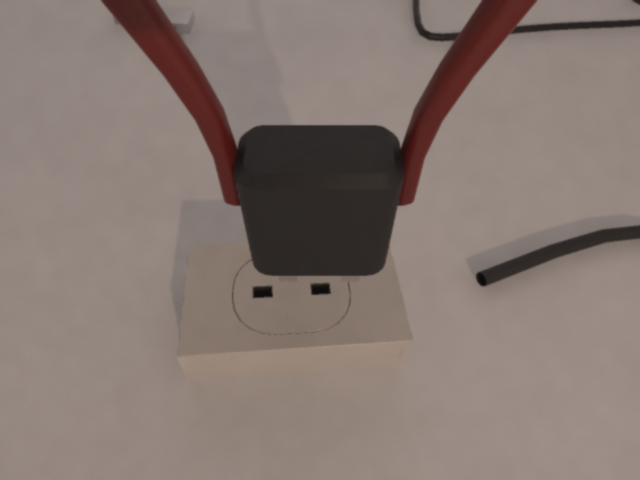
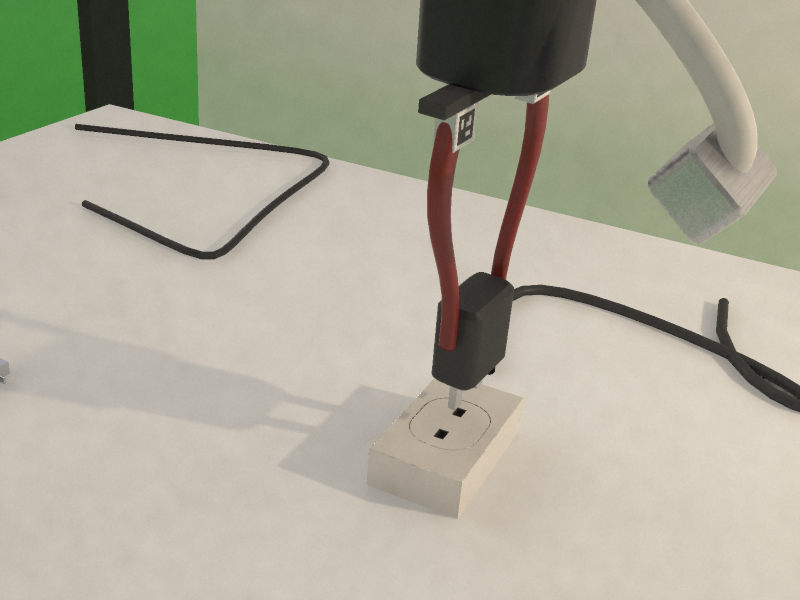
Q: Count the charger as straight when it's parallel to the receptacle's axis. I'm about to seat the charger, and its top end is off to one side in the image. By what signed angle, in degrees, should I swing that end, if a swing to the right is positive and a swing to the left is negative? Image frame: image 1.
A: 3°

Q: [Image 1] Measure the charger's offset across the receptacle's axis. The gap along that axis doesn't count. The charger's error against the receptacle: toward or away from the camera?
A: Toward

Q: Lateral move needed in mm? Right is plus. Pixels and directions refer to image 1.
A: -10 mm

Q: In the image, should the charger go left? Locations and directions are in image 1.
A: Yes

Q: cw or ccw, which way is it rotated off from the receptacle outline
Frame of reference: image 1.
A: cw

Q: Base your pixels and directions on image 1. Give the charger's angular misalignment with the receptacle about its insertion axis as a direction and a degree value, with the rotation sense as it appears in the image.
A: clockwise 6 deg

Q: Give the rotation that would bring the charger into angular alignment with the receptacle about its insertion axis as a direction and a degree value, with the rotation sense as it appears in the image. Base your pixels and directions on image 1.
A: anticlockwise 6 deg
